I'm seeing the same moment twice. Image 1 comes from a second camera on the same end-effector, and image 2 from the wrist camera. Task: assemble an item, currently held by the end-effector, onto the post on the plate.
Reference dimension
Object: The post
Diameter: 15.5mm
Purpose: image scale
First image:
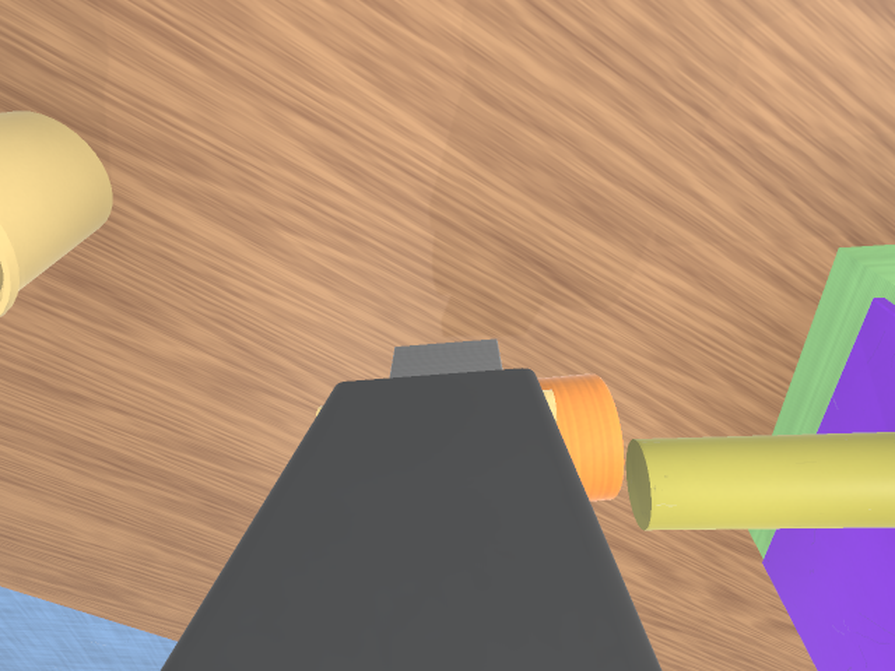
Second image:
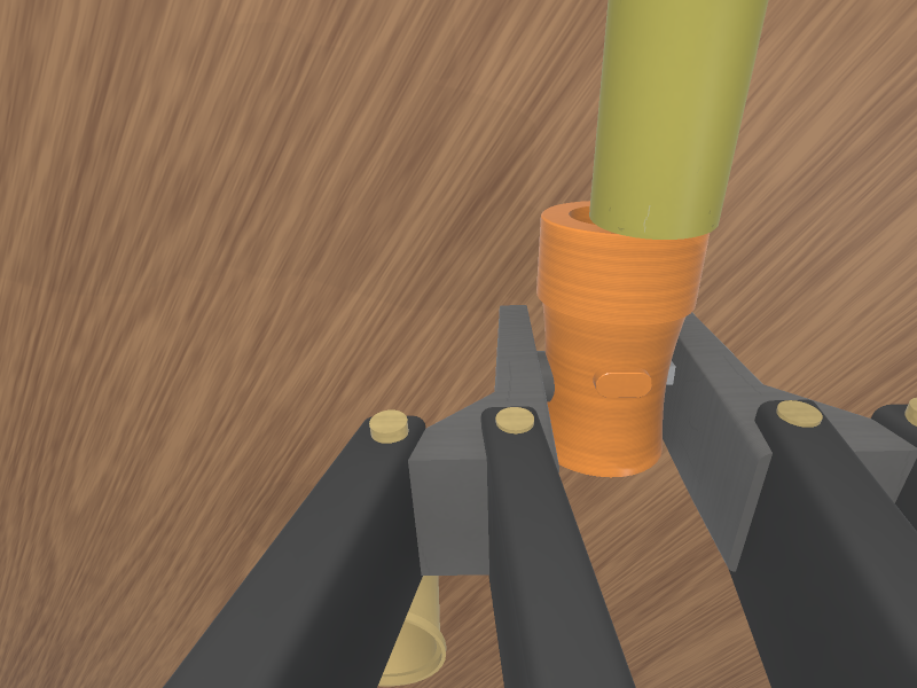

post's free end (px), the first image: x=637, y=483
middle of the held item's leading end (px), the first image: x=600, y=435
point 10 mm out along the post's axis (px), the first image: x=579, y=484
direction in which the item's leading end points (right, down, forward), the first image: [1.00, -0.09, 0.02]
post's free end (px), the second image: x=652, y=216
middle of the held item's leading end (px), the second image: x=623, y=215
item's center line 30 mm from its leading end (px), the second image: x=601, y=390
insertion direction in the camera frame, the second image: [-0.04, -0.84, -0.54]
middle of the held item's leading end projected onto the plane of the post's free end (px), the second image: x=626, y=188
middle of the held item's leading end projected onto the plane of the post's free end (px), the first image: x=621, y=434

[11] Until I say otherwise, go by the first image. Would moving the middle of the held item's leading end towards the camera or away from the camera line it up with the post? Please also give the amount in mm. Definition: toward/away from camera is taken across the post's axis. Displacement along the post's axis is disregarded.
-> towards, 8.1 mm

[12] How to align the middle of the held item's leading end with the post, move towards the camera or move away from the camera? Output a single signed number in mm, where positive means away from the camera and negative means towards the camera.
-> -8.1

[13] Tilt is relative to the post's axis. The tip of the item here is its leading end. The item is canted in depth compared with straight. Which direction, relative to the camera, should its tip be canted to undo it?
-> Toward the camera

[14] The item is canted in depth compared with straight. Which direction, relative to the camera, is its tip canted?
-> Away from the camera

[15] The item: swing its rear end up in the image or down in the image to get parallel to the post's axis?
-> up

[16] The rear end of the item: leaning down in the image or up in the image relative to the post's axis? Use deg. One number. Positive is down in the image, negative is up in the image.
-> 4
